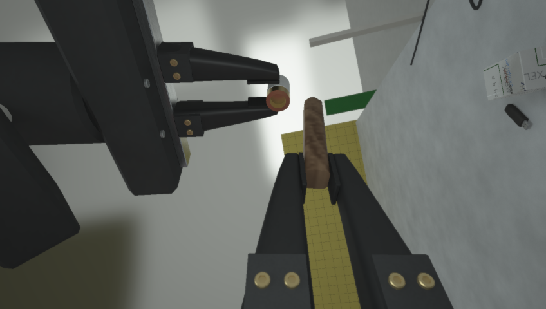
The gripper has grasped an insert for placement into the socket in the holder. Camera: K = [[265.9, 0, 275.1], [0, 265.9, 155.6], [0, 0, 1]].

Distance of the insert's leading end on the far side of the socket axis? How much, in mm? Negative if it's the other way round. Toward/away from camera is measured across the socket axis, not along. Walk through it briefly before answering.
Tip at (312, 103), socket at (278, 101)
Gap along the axis ≈ 2.0 mm
Pushed straight in, it lands at (312, 101)
Its miss has a component of 2.9 px to the far side
Scale that way ≈ 1.42 px/mm
Offset = 2.9 / 1.42 = 2.0 mm
So: 2.0
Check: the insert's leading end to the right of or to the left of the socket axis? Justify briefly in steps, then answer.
Tip at (312, 103), socket at (278, 101)
Gap along the axis ≈ 2.0 mm
Pushed straight in, it lands at (312, 101)
Its miss has a component of 34.0 px right
Scale that way ≈ 1.59 px/mm
Offset = 34.0 / 1.59 = 21.4 mm
So: Right
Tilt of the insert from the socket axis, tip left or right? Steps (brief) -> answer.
Tip at (312, 103)
50 mm back along its center line: (315, 155)
If it were straight, that would be at (320, 155)
The difference has a component of 5.1 px left
At about 2.1 px/mm, that's 5.1 / 2.1 = 2.4 mm
Its tail end leans asin(2.4 / 50) = 3° that way, so its tip points right
So: Right
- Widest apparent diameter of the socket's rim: 16 px
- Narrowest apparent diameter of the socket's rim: 14 px
